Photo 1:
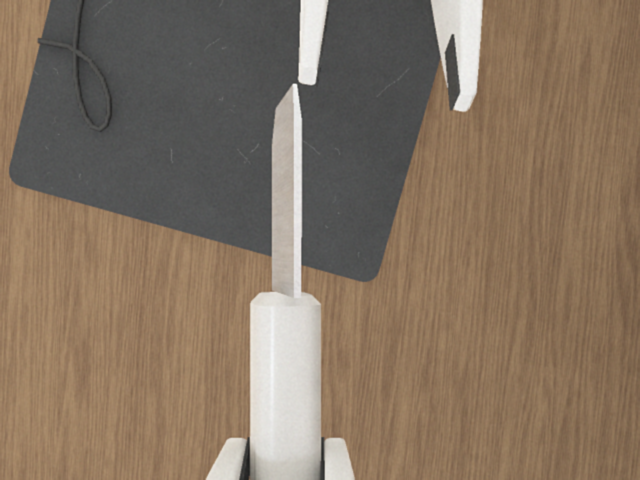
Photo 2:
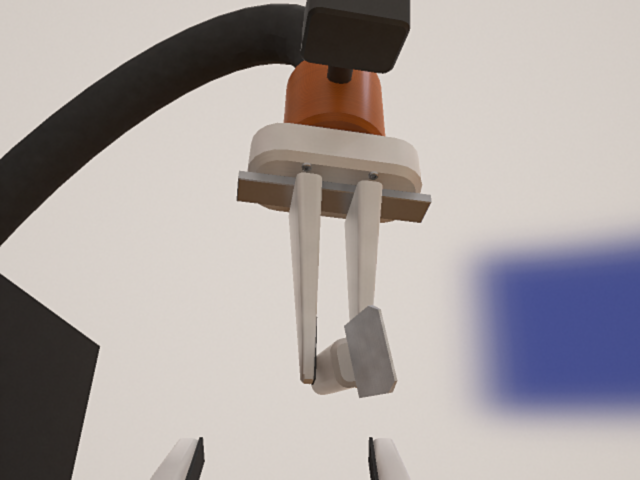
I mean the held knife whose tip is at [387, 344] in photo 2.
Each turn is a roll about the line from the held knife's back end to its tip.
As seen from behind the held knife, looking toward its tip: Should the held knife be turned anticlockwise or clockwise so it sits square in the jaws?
Anticlockwise
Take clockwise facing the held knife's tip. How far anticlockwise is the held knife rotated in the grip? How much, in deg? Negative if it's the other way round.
15.2
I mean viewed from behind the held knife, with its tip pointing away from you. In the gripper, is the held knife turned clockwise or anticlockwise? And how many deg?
Clockwise, 15.2 degrees
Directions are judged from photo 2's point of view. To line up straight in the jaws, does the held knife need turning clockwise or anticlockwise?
Clockwise
